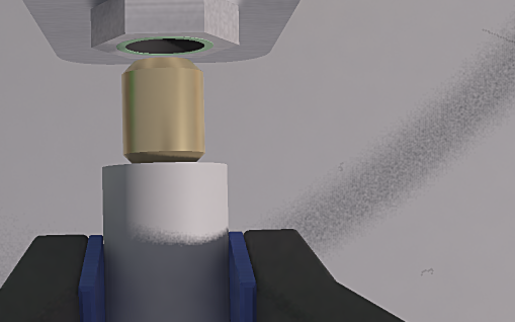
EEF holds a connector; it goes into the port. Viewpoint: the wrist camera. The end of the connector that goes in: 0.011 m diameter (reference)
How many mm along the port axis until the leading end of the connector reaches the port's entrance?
3 mm
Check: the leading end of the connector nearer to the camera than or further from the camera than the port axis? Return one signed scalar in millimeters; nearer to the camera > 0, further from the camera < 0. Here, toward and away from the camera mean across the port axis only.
7
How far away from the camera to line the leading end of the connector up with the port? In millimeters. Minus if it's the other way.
7
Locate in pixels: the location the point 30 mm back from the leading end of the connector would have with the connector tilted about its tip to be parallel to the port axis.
(165, 286)
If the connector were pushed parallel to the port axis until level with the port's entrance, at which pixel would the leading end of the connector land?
(161, 36)
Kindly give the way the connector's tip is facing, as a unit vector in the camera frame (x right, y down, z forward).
[-0.02, -1.00, 0.02]
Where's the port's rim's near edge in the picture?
(164, 38)
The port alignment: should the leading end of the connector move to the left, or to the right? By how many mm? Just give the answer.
0 mm
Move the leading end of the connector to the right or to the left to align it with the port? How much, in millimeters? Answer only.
0 mm
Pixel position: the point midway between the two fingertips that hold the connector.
(166, 281)
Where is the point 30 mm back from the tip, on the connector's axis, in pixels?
(166, 286)
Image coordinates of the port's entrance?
(164, 46)
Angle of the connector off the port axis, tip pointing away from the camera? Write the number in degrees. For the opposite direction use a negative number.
0
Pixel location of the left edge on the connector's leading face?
(133, 62)
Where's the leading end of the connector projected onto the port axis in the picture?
(165, 70)
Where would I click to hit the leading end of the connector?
(162, 62)
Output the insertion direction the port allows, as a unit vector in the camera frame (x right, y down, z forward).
[-0.01, -1.00, 0.03]
